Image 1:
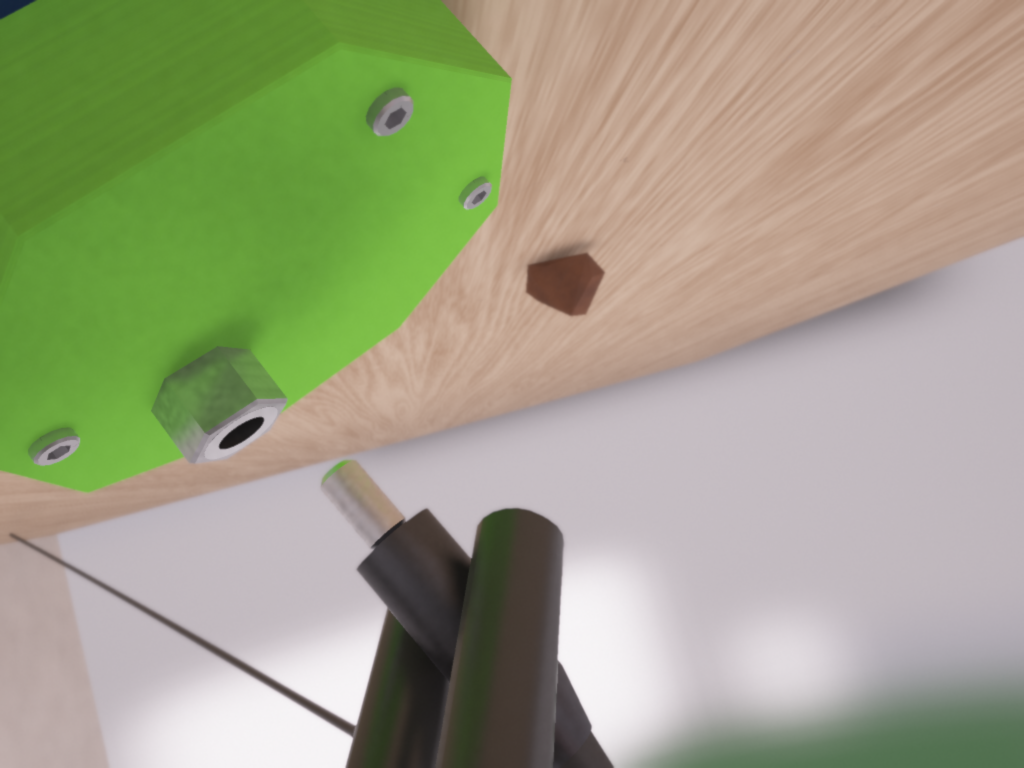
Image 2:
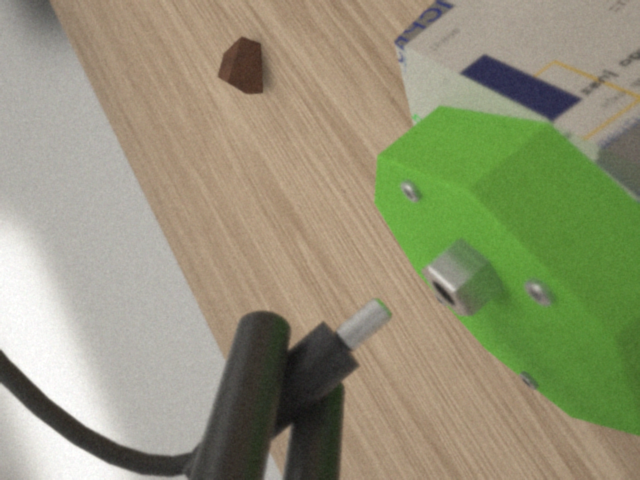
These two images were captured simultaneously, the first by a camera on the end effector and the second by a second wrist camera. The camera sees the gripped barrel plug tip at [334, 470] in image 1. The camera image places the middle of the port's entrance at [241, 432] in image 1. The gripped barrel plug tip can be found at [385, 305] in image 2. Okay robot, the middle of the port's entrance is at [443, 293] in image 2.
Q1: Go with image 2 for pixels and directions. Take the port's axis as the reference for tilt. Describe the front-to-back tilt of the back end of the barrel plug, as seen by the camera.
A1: Leaning away from the camera
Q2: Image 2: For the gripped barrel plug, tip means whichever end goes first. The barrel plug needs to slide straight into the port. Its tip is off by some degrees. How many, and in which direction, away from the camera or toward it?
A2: 2.6 degrees, toward the camera.
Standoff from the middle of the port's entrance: 8.9 mm
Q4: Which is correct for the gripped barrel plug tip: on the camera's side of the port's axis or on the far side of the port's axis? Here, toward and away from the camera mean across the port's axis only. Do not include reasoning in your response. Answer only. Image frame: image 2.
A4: Far side
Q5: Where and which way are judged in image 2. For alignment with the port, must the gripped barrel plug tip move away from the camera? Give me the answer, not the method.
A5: No
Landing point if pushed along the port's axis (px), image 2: [420, 276]
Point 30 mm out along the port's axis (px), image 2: [314, 403]
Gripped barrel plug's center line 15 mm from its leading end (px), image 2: [325, 356]
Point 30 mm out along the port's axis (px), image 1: [400, 644]
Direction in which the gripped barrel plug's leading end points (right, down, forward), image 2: [0.77, -0.64, 0.04]
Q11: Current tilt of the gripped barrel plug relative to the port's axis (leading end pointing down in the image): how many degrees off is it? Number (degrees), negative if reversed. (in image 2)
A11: 0.0
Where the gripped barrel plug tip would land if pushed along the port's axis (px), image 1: [291, 413]
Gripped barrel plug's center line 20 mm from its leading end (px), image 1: [441, 596]
